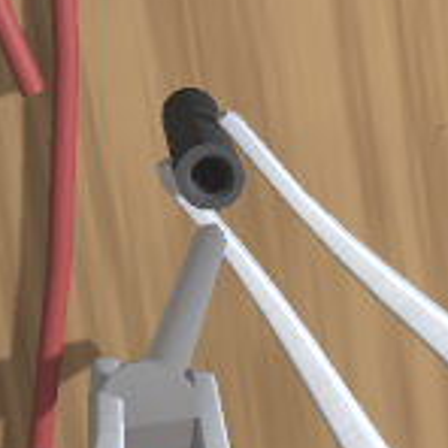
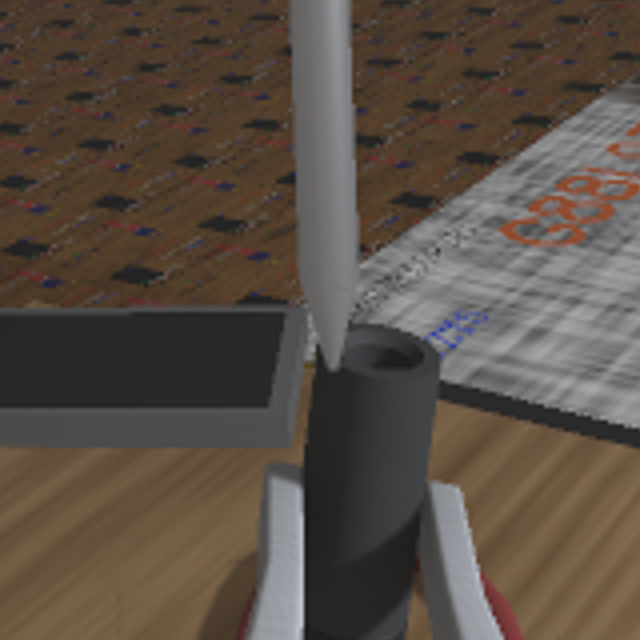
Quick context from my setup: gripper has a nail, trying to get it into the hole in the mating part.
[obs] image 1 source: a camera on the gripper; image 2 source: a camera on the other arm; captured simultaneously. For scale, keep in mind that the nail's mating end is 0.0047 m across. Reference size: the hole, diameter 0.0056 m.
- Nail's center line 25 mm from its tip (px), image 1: (194, 283)
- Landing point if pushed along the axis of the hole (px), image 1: (214, 223)
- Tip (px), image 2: (332, 369)
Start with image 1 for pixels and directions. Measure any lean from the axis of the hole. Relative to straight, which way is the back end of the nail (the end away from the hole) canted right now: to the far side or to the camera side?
Camera side
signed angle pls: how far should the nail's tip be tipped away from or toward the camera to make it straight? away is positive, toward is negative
-4.6°
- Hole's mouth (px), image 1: (210, 177)
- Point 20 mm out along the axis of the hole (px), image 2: (408, 116)
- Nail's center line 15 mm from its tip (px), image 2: (325, 178)
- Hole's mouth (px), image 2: (379, 350)
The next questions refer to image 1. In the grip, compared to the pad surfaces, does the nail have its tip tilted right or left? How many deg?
11.9 degrees right
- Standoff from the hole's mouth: 0.001 m
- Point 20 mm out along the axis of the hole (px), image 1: (224, 222)
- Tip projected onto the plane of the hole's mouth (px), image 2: (331, 375)
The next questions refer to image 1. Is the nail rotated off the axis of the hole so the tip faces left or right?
Right
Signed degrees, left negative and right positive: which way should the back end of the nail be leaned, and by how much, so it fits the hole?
+11.0°
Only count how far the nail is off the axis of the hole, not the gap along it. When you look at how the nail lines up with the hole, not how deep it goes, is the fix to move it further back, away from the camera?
No
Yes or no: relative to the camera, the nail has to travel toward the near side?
Yes
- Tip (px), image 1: (215, 225)
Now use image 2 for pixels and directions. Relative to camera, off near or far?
Near
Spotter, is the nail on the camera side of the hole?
Yes
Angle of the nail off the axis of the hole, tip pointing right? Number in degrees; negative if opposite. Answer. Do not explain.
9.0
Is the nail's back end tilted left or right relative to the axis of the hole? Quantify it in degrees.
9.0 degrees left
